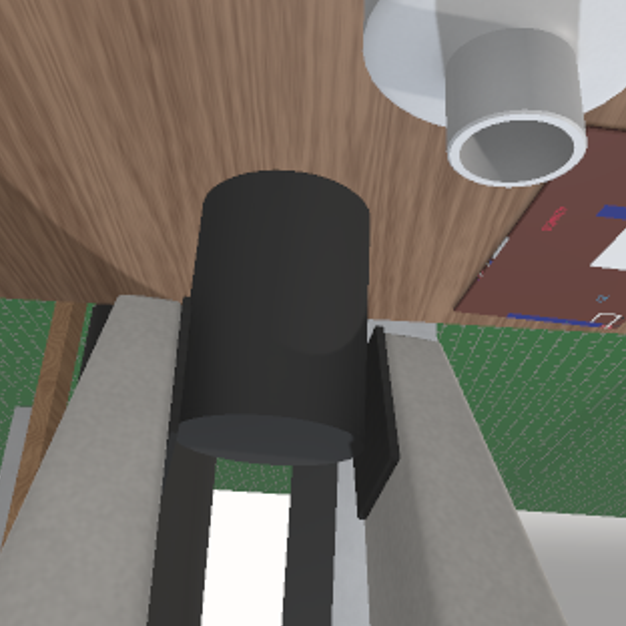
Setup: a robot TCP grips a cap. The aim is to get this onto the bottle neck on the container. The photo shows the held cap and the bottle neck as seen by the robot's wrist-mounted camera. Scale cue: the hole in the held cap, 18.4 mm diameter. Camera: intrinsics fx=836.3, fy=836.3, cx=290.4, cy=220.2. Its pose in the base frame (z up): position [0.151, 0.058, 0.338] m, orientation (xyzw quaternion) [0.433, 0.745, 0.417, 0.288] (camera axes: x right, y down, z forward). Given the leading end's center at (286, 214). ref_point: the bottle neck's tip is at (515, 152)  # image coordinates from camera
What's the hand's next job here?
Shift the cap 29.2 mm right and 6.2 mm towards the camera. Then slide it straight on.

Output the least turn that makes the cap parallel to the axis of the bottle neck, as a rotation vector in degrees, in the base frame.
[0, 0, 0]

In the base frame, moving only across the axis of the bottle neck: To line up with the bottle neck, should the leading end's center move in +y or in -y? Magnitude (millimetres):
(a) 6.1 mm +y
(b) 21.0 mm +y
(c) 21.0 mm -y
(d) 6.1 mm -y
b

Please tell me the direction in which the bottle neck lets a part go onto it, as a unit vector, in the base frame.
[0.00, 0.00, -1.00]
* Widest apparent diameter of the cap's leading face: 167 px
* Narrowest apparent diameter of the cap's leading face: 83 px
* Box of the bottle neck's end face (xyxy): [447, 112, 587, 188]
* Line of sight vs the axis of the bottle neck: 56°
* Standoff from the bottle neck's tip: 5.5 mm
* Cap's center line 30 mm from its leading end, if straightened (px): (267, 439)
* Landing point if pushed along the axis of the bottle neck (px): (289, 178)
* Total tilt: 0°
